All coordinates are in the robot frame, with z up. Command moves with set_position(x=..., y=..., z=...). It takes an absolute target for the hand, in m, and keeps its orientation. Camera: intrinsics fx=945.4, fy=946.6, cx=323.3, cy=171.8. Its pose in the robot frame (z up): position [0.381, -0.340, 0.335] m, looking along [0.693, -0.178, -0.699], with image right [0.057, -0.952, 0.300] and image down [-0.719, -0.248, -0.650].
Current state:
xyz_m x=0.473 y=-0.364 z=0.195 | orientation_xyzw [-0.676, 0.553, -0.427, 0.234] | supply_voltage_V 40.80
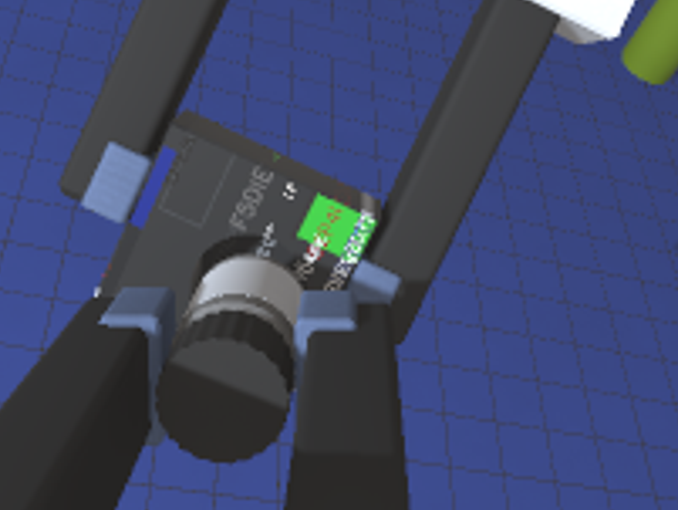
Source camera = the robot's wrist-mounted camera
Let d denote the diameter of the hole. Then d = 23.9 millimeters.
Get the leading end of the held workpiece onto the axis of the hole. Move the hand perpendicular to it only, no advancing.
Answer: set_position(x=0.473, y=-0.362, z=0.195)
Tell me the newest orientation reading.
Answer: [-0.676, 0.553, -0.427, 0.234]
